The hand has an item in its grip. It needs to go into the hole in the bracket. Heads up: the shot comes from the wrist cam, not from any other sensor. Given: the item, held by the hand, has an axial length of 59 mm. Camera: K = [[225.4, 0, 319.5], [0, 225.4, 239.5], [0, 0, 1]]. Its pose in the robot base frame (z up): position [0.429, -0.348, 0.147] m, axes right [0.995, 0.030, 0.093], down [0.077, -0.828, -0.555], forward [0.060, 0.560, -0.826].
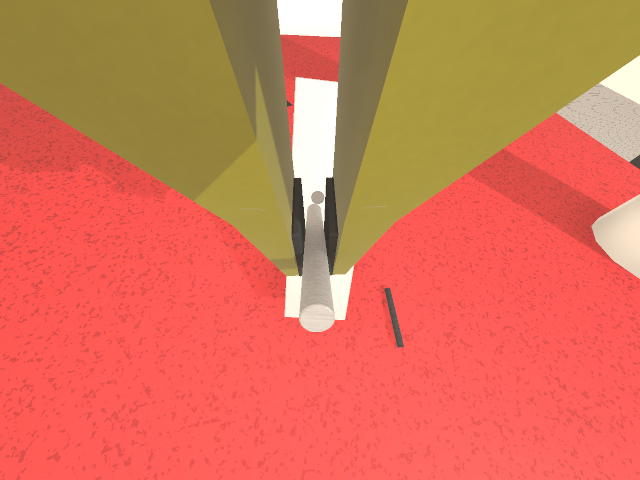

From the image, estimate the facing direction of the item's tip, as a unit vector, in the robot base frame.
[-0.01, 0.85, -0.53]

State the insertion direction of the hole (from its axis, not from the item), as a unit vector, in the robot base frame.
[0.00, 0.82, -0.57]

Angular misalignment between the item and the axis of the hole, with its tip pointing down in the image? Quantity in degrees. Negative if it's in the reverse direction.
-3

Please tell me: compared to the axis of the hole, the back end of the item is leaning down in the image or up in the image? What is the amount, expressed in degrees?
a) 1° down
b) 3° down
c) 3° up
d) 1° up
b

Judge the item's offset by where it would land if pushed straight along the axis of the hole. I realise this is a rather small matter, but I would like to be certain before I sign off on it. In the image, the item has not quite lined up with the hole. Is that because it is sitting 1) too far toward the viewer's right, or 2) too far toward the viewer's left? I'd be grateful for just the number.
2

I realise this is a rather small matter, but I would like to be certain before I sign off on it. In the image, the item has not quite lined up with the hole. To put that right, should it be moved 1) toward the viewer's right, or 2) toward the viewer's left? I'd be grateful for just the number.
1

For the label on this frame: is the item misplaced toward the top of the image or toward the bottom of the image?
Bottom

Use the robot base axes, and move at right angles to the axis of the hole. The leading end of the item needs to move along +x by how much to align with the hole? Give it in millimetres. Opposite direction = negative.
1

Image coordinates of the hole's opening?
(317, 197)

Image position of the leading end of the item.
(314, 210)

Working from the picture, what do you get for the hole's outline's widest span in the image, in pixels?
13 px

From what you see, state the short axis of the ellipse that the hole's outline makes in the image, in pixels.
13 px

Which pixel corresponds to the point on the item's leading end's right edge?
(321, 210)

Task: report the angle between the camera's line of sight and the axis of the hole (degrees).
11°

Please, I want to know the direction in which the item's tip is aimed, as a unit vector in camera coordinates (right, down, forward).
[-0.03, -0.41, 0.91]

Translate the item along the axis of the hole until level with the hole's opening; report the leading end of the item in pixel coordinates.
(314, 202)
